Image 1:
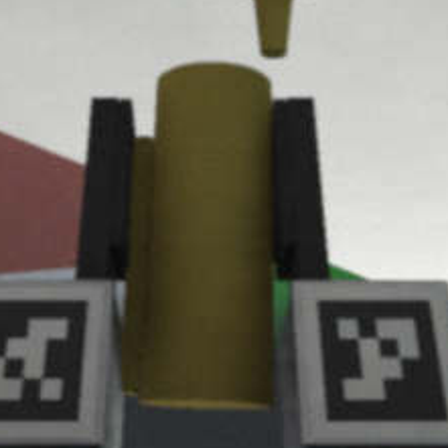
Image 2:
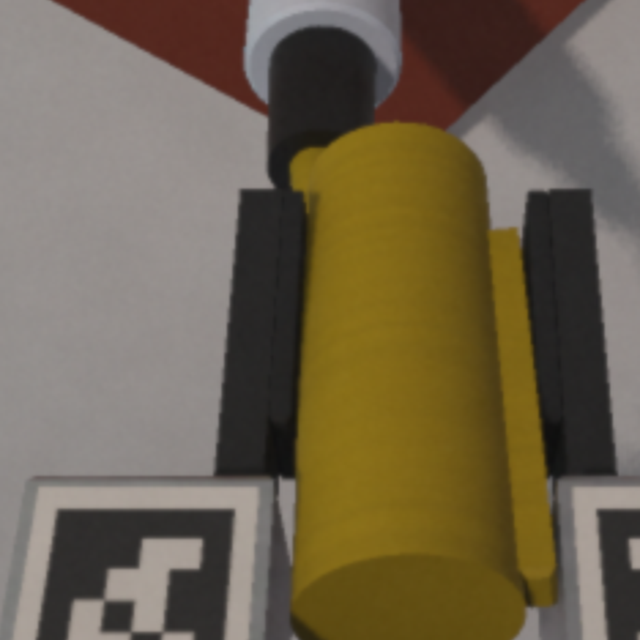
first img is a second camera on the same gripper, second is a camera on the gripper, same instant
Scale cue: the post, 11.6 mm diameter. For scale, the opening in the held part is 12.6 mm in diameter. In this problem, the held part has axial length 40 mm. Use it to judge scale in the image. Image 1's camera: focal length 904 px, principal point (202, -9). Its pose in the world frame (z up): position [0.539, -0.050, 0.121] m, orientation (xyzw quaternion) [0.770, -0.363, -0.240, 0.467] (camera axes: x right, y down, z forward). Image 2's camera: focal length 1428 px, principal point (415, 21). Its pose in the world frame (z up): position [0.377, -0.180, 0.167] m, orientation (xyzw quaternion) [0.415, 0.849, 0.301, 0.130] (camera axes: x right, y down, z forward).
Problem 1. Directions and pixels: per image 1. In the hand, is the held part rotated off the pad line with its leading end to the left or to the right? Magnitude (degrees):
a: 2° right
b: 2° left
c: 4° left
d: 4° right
a

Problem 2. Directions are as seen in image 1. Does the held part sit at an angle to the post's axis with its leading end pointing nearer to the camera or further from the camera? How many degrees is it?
1° further

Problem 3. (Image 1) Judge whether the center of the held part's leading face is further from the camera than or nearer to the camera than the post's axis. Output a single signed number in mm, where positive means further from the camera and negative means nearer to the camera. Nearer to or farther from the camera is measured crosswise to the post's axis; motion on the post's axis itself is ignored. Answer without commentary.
8

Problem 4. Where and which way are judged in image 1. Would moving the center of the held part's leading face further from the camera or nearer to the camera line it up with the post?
Nearer

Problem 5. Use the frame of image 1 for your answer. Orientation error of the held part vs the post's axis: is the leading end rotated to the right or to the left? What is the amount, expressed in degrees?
0°
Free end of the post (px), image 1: (273, 53)
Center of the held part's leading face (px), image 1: (214, 83)
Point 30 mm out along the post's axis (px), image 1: (275, 295)
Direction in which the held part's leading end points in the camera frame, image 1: [0.03, -0.89, 0.46]
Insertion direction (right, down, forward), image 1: [0.03, -0.89, 0.45]
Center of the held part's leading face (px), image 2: (397, 185)
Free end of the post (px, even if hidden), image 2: (317, 246)
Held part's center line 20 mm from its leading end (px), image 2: (402, 369)
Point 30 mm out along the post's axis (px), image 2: (307, 536)
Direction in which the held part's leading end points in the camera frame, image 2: [-0.03, -0.63, 0.78]
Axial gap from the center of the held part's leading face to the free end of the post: 1 mm
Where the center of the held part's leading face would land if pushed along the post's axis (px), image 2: (397, 177)
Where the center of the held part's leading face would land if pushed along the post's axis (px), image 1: (214, 76)
